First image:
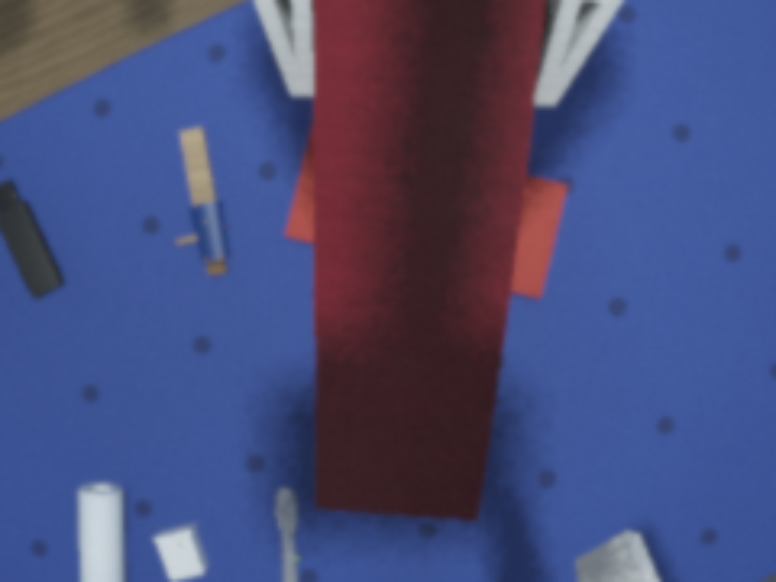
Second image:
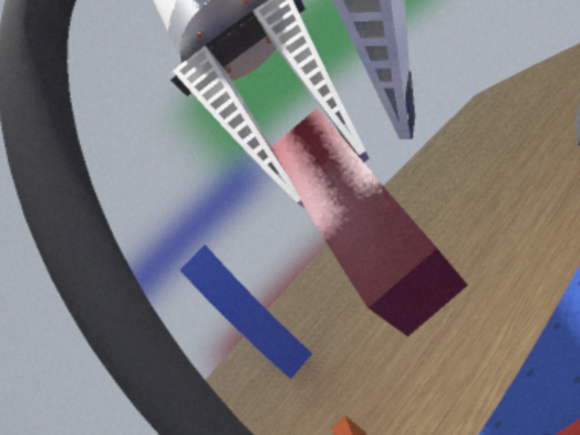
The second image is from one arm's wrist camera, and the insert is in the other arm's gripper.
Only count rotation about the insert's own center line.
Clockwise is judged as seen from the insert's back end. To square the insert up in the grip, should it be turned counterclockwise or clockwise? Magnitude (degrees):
Counterclockwise, 4°
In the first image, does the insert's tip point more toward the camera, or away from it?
Away
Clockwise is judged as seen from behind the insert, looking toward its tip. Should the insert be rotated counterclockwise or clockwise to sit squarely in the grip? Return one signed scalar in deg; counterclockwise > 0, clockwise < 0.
4
